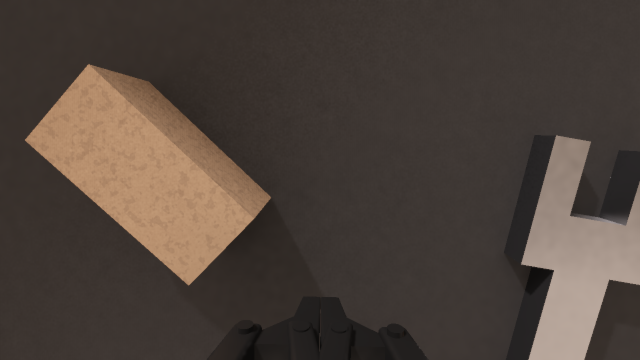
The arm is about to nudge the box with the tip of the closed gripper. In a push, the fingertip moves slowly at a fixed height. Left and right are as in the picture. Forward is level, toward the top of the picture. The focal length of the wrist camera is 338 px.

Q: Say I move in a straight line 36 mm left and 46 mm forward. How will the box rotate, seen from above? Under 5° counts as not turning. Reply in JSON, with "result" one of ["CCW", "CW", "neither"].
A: {"result": "CCW"}
